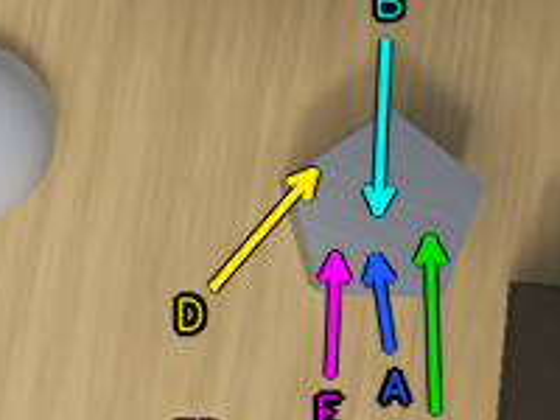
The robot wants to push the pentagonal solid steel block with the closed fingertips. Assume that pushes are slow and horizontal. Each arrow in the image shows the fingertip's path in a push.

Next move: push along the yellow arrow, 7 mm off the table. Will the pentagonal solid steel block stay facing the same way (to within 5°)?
No.
